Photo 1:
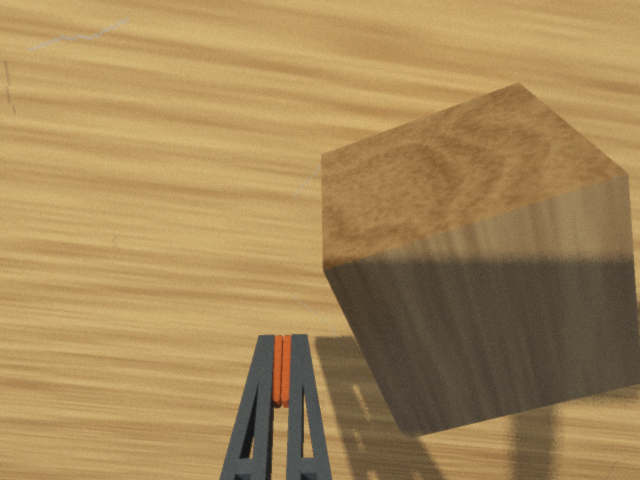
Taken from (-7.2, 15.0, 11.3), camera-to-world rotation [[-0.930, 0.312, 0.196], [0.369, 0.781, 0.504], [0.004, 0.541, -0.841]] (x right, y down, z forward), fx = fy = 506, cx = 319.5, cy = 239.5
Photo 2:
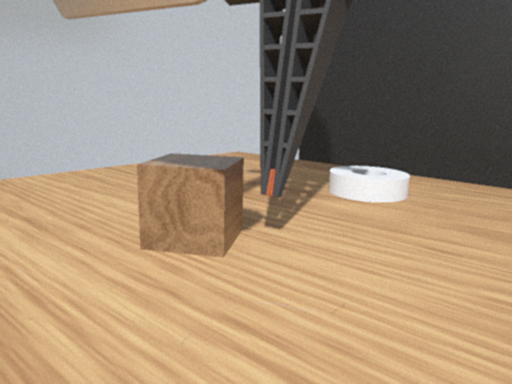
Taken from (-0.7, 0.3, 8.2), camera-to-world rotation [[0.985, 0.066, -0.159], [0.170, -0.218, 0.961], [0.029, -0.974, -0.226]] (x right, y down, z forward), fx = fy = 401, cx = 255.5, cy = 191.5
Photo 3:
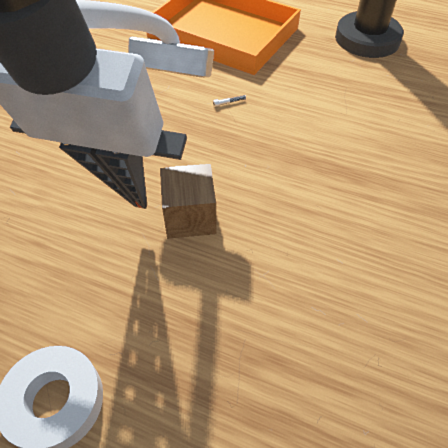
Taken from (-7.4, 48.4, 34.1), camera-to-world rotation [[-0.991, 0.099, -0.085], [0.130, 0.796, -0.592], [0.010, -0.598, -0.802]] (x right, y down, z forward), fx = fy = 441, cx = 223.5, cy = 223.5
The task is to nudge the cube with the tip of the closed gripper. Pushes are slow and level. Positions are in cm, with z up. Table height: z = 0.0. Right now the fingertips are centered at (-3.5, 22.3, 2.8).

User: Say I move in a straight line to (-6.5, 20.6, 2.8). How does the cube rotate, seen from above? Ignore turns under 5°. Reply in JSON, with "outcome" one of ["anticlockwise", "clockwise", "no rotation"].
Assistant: {"outcome": "clockwise"}

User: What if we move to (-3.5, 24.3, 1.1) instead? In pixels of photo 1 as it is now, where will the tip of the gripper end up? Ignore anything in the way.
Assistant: (316, 343)

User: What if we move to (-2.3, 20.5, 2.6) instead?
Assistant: (200, 291)

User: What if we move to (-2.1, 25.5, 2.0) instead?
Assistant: (286, 411)

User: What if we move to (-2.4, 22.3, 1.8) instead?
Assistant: (247, 320)

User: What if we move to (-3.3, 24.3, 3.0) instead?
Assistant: (309, 402)
